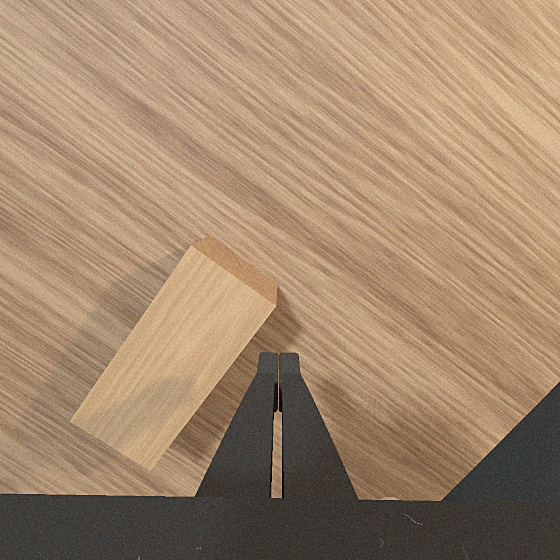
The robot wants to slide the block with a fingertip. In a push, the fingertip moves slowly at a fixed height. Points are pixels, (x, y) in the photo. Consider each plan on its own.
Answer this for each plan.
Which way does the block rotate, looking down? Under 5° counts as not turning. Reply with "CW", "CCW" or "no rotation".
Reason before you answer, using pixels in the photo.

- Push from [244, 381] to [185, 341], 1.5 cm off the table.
Center of mass: [181, 347]
Looking along the push, its line passes 0.1 cm left of the center of mass.
That leaves almost no lever to turn it.
Answer: no rotation

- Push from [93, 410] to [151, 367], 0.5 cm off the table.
Center of mass: [181, 347]
Looking along the push, its line passes 0.2 cm right of the center of mass.
That leaves almost no lever to turn it.
Answer: no rotation

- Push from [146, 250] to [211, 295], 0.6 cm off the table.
Center of mass: [181, 347]
Looking along the push, its line passes 3.0 cm left of the center of mass.
Pushing on the left turns it clockwise.
Answer: CW

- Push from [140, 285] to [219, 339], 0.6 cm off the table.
Center of mass: [181, 347]
Looking along the push, its line passes 0.9 cm left of the center of mass.
Pushing on the left turns it clockwise.
Answer: CW

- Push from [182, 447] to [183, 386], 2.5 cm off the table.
Center of mass: [181, 347]
Looking along the push, its line passes 0.2 cm right of the center of mass.
The fingertip meets that side 57° from head-on, so it slides along it, and the force ends up left of the center of mass.
That turns it clockwise.
Answer: CW
